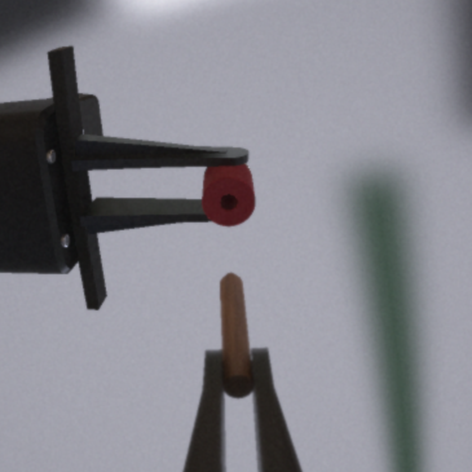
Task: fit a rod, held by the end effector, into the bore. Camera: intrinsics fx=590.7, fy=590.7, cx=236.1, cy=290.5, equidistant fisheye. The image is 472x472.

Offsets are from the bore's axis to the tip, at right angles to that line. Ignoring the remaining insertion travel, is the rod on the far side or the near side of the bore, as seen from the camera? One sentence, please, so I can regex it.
It is on the near side.
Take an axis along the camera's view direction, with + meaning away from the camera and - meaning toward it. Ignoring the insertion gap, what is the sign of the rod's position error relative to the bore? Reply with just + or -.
-
